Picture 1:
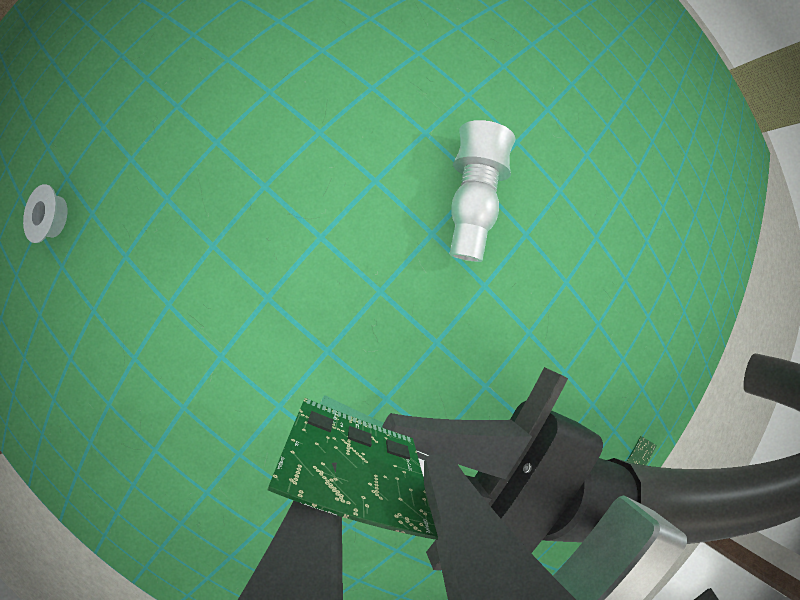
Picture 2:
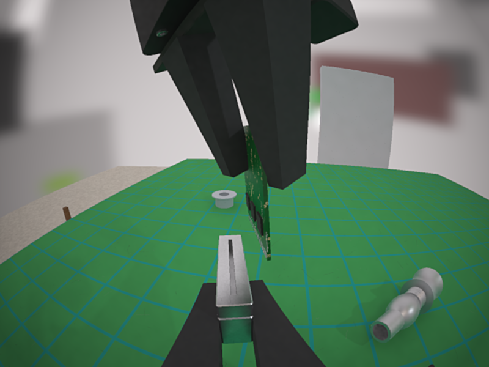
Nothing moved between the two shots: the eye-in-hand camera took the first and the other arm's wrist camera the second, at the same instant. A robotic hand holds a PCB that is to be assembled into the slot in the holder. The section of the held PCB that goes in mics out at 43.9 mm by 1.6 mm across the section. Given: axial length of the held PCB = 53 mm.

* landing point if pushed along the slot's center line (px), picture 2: (257, 246)
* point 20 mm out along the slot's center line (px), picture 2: (229, 222)
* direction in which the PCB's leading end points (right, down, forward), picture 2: [0.09, 0.96, 0.27]
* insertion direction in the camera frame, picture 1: [-0.09, -0.04, 0.99]
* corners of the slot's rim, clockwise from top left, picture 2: (228, 239), (232, 239), (236, 294), (230, 295)
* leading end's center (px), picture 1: (359, 420)
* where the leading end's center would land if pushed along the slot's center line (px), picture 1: (359, 415)
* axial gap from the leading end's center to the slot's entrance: 6.2 mm
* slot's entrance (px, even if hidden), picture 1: (372, 455)
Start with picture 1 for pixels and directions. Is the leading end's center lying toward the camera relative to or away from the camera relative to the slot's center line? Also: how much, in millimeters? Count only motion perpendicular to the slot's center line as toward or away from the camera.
toward, 18.0 mm
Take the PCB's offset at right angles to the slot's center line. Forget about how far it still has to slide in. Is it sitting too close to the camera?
Yes
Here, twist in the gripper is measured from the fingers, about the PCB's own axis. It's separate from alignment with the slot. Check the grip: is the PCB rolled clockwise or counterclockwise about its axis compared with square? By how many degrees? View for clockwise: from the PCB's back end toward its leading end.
clockwise, 27 degrees
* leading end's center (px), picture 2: (257, 235)
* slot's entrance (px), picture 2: (231, 261)
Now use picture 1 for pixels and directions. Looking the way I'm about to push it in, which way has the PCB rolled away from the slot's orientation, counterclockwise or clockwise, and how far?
Counterclockwise, 4°.
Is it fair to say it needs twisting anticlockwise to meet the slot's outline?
No
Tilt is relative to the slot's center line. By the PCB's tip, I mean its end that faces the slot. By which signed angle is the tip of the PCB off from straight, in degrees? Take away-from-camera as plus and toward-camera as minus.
-5°
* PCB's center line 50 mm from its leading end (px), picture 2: (249, 132)
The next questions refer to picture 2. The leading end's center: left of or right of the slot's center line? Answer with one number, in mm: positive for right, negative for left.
12.8
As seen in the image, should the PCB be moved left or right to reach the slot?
Left
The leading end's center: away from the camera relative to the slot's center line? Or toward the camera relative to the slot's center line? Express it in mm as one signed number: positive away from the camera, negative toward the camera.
13.7
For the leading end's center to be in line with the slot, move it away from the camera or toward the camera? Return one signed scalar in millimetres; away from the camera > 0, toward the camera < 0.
-13.7
